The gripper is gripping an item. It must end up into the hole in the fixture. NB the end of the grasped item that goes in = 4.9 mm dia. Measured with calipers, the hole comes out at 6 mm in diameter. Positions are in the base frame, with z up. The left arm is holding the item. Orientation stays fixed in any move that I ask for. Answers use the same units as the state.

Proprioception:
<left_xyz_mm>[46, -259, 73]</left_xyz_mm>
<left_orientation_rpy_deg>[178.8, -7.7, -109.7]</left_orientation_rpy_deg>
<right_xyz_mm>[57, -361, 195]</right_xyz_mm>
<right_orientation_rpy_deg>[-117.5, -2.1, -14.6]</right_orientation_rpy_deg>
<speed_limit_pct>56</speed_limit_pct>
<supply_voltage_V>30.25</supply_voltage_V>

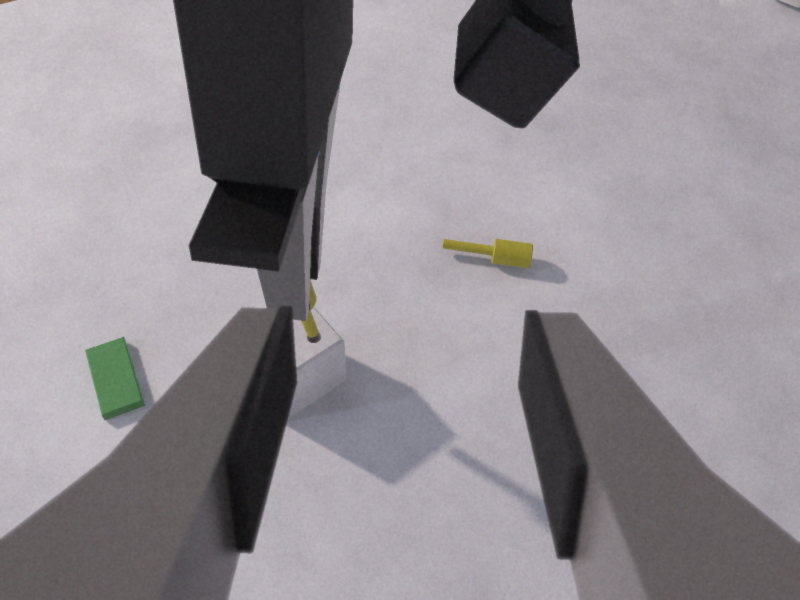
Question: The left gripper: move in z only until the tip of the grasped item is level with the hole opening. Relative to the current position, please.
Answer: [0, 0, -6]
